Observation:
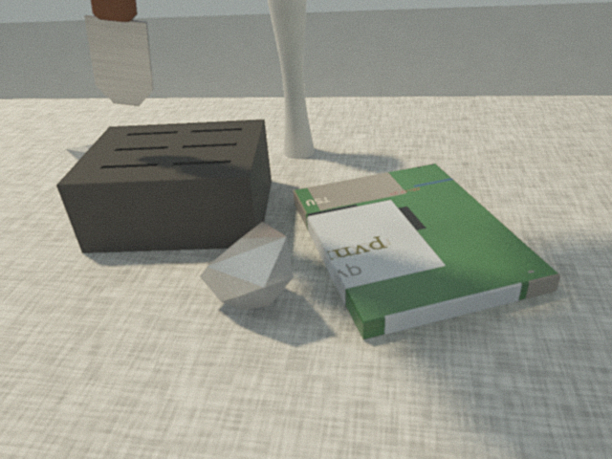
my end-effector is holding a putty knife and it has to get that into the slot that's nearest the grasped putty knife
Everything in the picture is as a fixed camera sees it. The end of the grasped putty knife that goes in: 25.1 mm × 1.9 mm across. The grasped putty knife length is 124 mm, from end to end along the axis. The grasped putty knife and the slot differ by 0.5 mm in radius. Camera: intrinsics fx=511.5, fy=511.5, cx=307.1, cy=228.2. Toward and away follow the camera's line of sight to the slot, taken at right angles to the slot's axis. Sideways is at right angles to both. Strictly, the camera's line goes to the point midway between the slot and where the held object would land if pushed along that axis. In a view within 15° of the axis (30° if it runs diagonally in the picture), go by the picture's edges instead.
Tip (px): [126, 104]
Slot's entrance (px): [141, 148]
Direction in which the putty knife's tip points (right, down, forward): [-0.09, 0.80, 0.59]
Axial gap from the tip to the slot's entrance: 23.0 mm
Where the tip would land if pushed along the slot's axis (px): [139, 151]

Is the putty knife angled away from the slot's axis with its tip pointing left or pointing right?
Left

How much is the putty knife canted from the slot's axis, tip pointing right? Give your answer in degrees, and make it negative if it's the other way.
-7.1

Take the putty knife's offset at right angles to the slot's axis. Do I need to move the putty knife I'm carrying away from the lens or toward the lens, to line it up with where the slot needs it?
I need to move it away from the lens.

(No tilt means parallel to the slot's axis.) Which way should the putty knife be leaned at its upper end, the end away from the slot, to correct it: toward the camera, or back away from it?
Back away from it
